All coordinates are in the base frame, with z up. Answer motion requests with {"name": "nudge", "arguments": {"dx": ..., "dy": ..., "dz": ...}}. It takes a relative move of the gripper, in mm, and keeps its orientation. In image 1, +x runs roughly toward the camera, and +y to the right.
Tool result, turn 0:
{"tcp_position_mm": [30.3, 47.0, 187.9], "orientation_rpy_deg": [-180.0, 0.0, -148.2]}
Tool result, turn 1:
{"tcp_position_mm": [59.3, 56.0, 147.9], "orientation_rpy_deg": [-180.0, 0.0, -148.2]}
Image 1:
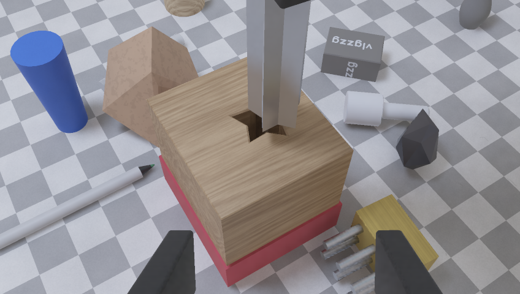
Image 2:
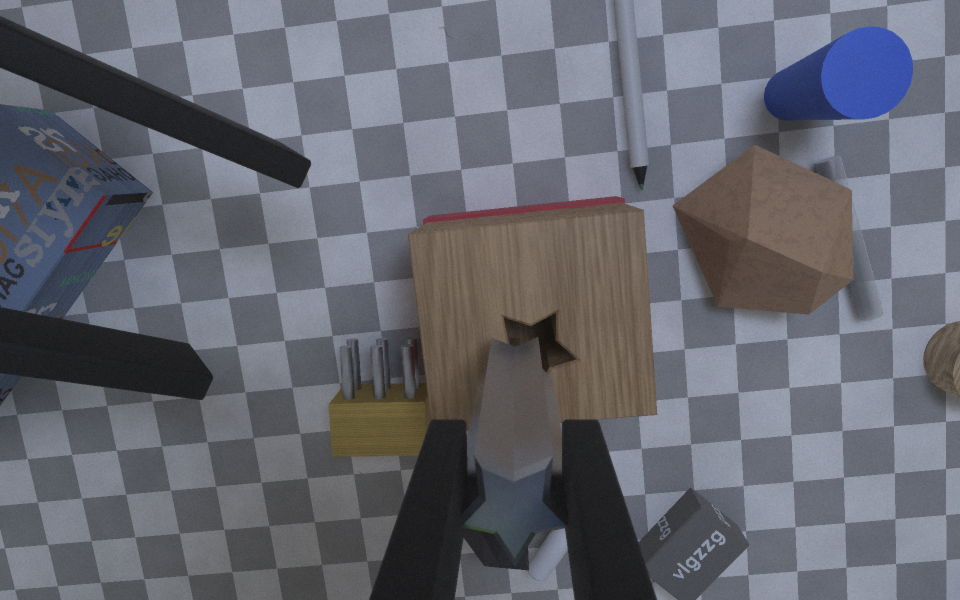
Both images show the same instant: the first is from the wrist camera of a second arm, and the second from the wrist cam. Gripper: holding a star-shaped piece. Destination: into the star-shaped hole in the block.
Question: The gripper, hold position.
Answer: {"name": "nudge", "arguments": {"dx": 0.0, "dy": 0.0, "dz": 0.0}}
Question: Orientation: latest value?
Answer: [-180.0, 0.0, -148.2]
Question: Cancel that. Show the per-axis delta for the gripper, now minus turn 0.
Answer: [29.0, 9.0, -40.0]
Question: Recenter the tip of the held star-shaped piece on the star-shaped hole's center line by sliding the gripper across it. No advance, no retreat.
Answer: {"name": "nudge", "arguments": {"dx": -3.0, "dy": -5.6, "dz": 0.0}}
